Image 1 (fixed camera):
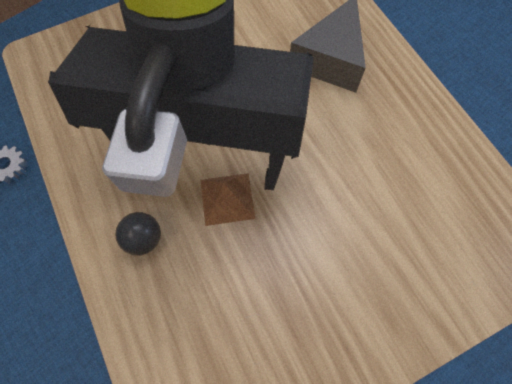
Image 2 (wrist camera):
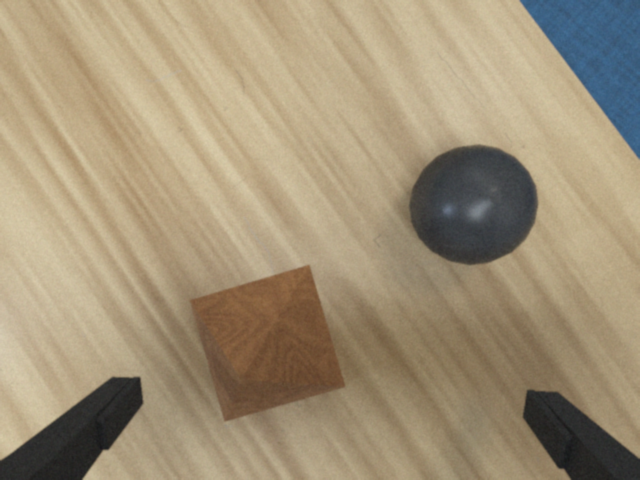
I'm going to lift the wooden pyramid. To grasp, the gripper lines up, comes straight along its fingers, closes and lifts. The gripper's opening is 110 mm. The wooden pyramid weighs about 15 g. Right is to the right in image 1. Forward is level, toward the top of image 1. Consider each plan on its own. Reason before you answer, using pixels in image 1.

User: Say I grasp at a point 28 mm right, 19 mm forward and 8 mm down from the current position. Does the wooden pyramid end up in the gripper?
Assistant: Open fingertips: (175, 150) and (296, 168)
Their height above the table: 15 mm
Way in: clear.
Between the pads: nothing. They close 13 mm short of it.
Answer: No.

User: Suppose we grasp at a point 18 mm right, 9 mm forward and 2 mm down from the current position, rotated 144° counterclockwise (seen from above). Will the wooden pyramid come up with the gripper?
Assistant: Open fingertips: (181, 127) and (268, 209)
Their height above the table: 22 mm
Way in: clear.
The fingers overlap it by 8 mm from their tips.
They only catch its edge, so the first finger pushes it aside.
Answer: No.
